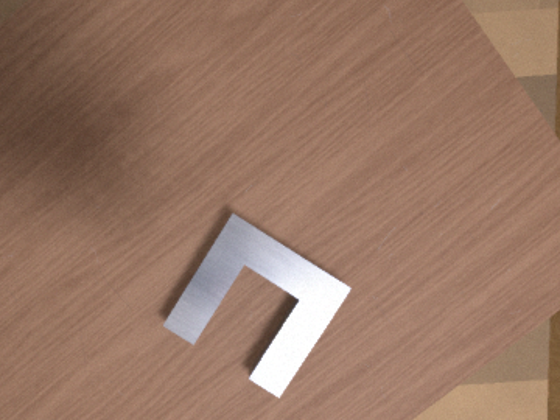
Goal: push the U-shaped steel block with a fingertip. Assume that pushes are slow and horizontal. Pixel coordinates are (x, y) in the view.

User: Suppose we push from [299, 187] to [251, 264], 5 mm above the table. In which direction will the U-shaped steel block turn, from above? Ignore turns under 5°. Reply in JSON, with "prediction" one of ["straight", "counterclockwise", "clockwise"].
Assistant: {"prediction": "counterclockwise"}

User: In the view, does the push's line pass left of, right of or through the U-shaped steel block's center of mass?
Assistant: Left of it

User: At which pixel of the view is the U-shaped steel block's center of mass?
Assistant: [260, 297]

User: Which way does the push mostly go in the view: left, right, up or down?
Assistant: down
